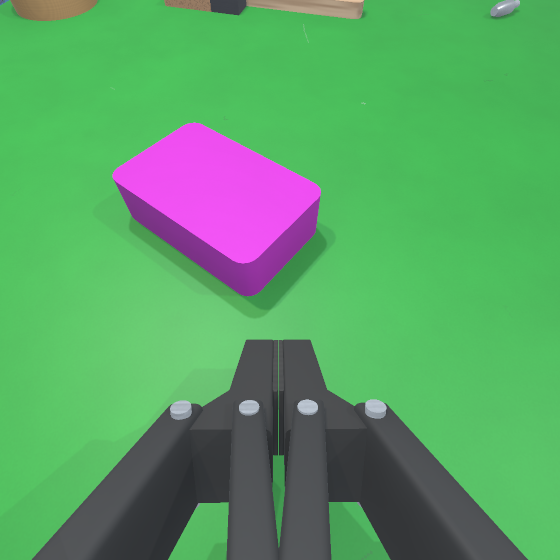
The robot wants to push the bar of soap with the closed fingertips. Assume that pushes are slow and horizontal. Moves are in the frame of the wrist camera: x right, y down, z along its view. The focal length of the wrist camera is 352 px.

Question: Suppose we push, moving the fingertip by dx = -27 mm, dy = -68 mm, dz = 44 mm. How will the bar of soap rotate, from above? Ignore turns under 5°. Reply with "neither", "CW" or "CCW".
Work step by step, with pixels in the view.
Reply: The push goes from (278, 368) to (218, 194).
In the view, it goes mostly up.
The center of mass is at (218, 202). Projected to the push's height, it's at (216, 189).
The push's line passes through the center of mass.
Pushing up, through the center of mass, slides it with almost no turn.
Answer: neither
